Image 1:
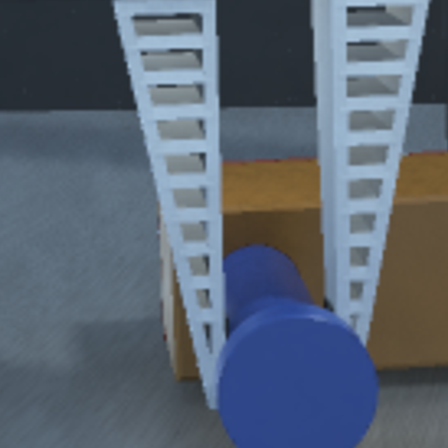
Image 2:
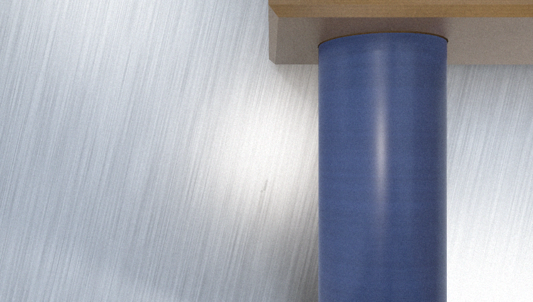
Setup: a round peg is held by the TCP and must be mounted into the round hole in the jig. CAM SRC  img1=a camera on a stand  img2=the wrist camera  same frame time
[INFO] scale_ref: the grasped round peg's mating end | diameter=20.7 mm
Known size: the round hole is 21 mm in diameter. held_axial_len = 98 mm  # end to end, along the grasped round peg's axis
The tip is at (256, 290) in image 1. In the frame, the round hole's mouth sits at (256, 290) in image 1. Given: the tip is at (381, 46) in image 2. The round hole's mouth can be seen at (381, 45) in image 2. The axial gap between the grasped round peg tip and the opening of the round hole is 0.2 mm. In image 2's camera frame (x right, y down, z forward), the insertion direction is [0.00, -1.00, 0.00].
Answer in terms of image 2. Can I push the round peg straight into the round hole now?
Yes. It's lined up and straight, so slide it straight in.
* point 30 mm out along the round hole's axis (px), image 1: (267, 317)
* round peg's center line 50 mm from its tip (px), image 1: (275, 338)
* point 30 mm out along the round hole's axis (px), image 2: (381, 226)
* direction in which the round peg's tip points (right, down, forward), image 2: [0.00, -1.00, -0.01]
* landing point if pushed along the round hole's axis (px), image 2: (381, 45)
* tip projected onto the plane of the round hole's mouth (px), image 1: (255, 290)
